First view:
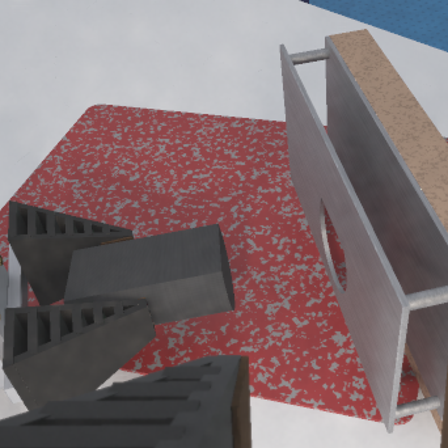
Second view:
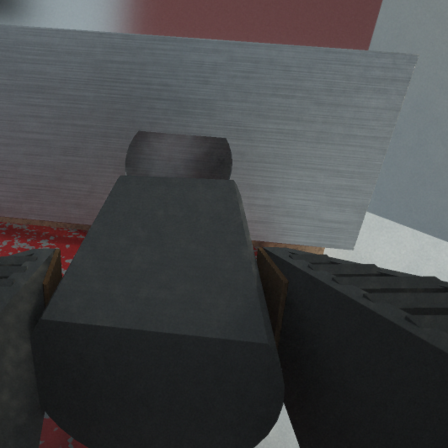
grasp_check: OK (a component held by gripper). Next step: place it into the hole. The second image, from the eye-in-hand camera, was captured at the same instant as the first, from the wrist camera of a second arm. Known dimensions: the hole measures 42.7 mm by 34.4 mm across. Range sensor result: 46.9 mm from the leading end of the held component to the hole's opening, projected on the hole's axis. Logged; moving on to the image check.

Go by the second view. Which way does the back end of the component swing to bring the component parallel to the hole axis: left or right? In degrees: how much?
6° right

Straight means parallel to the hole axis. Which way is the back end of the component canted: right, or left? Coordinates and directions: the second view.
It's canted left.

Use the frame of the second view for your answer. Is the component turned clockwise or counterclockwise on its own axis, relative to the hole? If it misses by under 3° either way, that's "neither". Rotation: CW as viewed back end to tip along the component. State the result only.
counterclockwise

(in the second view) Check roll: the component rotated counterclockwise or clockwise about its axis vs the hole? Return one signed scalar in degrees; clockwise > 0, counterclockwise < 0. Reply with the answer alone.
-4

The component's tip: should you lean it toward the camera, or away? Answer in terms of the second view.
away

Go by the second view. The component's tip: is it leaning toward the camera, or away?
toward

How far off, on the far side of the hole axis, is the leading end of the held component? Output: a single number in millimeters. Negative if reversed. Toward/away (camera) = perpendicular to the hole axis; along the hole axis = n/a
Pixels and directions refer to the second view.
0.7

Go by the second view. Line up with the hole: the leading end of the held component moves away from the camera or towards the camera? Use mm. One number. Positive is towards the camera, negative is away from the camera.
0.7
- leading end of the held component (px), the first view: (225, 266)
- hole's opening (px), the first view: (332, 245)
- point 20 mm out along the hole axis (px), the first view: (287, 255)
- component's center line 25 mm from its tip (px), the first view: (168, 276)
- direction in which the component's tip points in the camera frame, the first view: [0.98, -0.19, 0.00]
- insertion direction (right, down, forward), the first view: [0.97, -0.22, 0.10]
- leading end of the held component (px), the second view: (174, 213)
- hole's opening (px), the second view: (178, 166)
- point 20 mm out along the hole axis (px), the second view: (180, 181)
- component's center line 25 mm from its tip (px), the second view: (167, 256)
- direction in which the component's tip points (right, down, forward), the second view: [0.17, -0.43, 0.89]
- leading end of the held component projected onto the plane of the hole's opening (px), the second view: (170, 169)
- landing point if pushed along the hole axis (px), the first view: (330, 243)

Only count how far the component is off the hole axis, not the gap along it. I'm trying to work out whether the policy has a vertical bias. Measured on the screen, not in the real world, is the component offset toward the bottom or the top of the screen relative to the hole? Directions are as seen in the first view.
Top
